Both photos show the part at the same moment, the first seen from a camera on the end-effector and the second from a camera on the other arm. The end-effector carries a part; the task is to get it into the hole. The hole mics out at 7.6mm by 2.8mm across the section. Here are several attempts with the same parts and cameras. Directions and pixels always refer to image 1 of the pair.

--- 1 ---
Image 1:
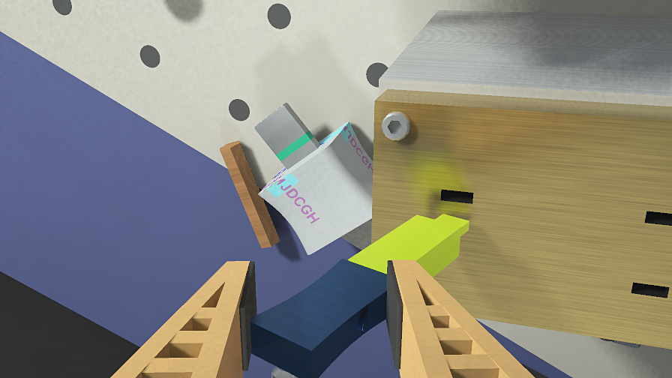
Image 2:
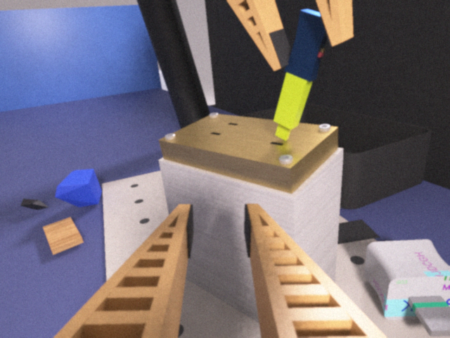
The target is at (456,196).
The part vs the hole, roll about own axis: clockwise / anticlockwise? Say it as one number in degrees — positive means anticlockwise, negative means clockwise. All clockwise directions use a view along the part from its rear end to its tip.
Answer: 0
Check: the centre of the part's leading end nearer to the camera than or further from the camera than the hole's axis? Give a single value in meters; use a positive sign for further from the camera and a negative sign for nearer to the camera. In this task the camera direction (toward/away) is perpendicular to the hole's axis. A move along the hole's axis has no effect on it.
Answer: 0.006
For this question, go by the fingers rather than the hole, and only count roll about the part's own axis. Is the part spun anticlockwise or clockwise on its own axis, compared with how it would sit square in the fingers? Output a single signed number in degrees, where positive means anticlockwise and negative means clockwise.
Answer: 1
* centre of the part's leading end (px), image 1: (456,221)
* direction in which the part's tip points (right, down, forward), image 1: [0.61, -0.30, 0.73]

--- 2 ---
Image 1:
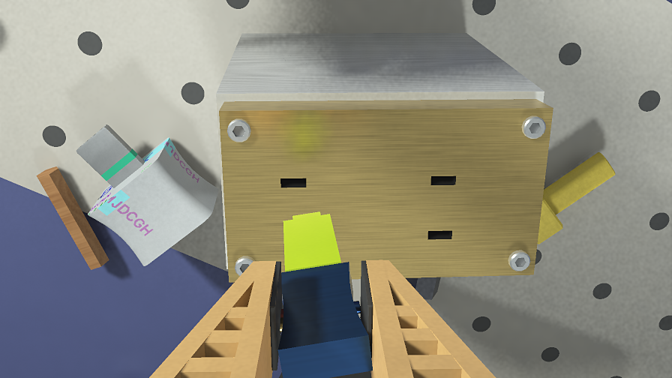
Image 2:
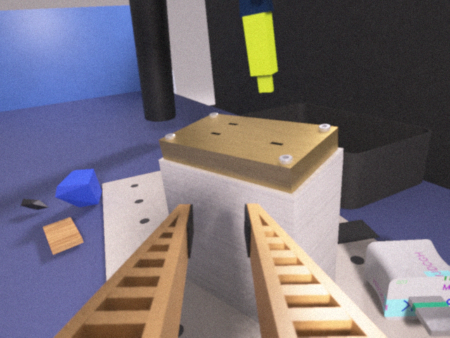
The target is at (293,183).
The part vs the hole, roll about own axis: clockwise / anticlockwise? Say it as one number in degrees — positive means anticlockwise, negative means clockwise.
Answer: 8
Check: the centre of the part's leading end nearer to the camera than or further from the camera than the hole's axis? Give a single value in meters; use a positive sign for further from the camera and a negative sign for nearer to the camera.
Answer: 0.000
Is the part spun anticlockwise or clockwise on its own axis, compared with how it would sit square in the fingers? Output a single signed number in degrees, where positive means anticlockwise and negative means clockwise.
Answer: 8
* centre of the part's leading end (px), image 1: (306,217)
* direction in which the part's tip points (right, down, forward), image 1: [-0.09, -0.32, 0.94]

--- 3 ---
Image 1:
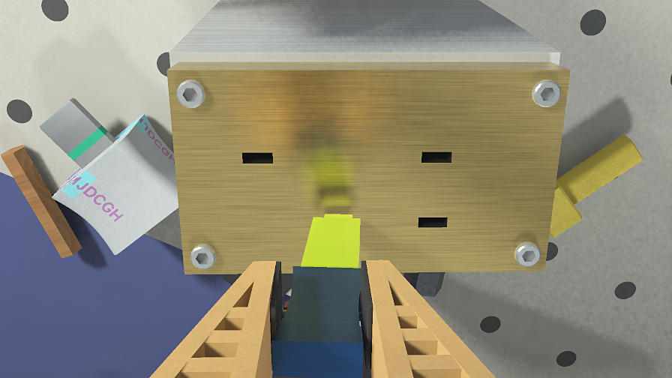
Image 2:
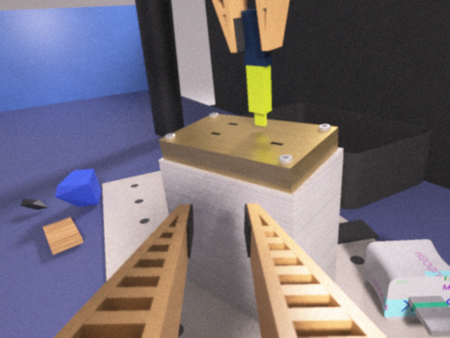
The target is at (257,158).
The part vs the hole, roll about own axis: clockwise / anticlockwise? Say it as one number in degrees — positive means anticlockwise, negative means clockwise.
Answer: 0
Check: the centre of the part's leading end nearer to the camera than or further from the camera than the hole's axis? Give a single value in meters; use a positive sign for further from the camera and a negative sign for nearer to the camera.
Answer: 0.013
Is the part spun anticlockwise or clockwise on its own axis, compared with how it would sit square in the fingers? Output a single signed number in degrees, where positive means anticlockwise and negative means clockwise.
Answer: 0
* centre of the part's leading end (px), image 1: (338,218)
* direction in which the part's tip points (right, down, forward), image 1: [0.06, -0.31, 0.95]

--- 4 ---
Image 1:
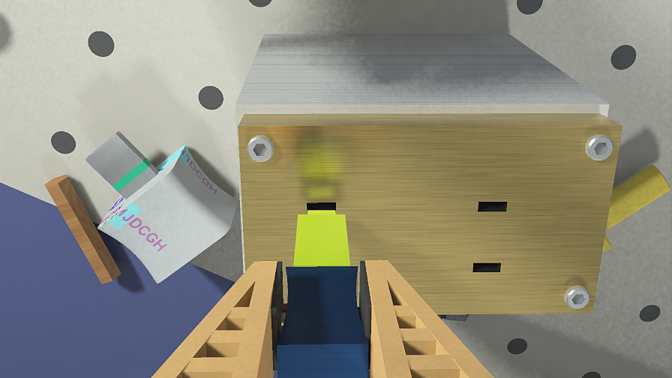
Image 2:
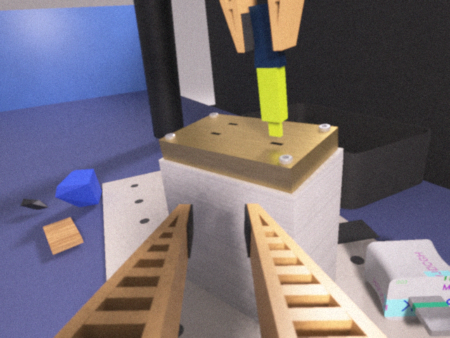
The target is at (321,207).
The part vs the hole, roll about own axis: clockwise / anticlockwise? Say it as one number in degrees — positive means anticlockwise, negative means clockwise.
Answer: 0
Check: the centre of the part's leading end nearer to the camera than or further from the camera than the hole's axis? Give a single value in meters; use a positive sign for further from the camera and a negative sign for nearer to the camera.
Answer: 0.000
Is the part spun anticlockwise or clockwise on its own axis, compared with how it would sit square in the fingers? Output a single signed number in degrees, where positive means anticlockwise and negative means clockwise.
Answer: 0
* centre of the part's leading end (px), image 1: (321,214)
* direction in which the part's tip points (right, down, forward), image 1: [-0.02, -0.33, 0.94]
